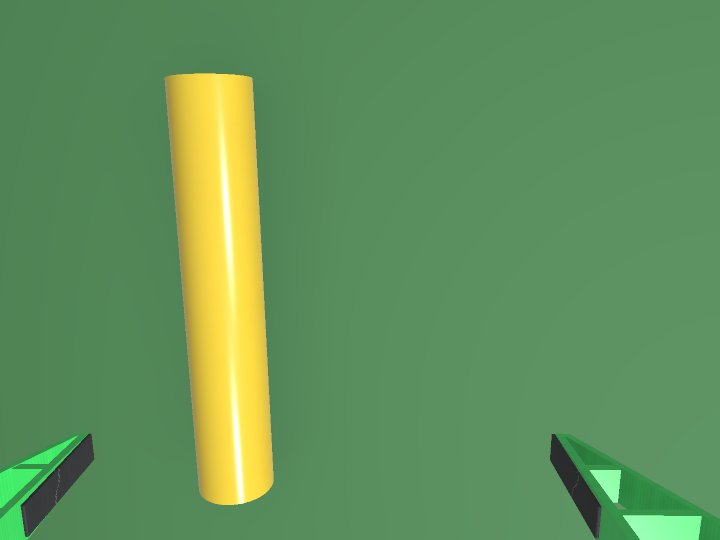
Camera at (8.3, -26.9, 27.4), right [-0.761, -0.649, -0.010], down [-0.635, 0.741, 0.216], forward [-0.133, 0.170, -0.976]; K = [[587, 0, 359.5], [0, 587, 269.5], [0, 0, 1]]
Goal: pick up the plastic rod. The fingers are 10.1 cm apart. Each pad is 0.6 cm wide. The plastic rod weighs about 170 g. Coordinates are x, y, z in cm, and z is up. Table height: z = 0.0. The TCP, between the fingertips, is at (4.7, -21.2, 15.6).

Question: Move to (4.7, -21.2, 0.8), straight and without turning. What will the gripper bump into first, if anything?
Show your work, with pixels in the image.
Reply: Path of the gripper's tip: (321, 446) to (344, 285)
Height above the table: 15.6 cm to 0.8 cm
After 12.1 cm, a finger hits the plastic rod at (213, 293).
Answer: The plastic rod

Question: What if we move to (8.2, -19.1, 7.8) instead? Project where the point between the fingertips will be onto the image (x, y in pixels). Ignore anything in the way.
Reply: (220, 314)

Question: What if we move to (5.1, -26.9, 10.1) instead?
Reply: (447, 209)

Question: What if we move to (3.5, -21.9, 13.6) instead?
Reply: (380, 416)

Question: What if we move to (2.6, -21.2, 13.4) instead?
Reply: (389, 451)
